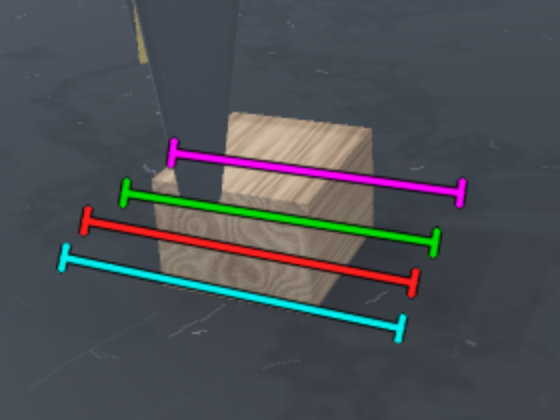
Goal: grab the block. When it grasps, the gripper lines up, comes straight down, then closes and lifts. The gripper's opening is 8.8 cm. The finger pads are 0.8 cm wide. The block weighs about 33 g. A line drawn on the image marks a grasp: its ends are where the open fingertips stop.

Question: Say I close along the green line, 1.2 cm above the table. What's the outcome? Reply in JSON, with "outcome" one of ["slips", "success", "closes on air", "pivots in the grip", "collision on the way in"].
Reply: {"outcome": "success"}
